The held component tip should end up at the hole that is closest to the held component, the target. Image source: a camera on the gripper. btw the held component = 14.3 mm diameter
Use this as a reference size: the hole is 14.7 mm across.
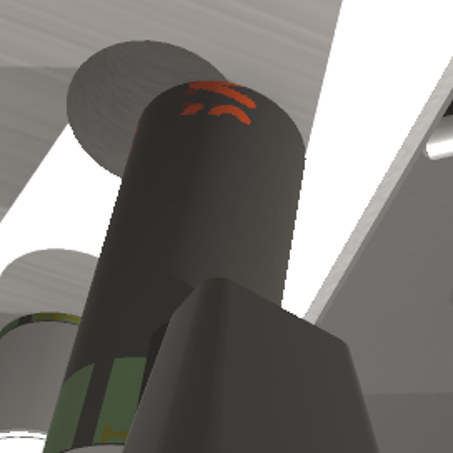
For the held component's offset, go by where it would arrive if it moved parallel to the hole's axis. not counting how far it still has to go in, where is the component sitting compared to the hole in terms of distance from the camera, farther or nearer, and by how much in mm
farther, 0.9 mm

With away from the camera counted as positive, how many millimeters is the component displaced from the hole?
0.9 mm

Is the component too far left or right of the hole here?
right

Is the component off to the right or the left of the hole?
It's off to the right.

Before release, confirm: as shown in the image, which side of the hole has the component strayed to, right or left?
Right

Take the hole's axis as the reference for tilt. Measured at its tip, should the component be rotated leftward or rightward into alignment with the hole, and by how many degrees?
Leftward, 2°

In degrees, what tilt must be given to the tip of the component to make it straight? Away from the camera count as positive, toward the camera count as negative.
+4°

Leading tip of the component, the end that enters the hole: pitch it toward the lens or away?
Away
